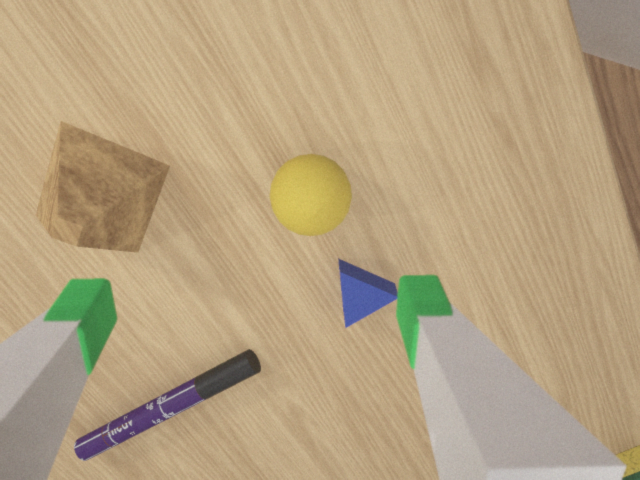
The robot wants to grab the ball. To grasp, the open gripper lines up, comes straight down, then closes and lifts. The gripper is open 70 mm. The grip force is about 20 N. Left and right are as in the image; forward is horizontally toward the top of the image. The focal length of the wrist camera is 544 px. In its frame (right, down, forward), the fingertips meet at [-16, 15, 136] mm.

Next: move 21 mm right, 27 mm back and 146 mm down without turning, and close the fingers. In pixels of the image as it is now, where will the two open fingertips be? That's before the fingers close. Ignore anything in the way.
[250, 184] and [387, 184]

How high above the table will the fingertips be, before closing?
19 mm

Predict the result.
It's held firmly, and lifts cleanly.
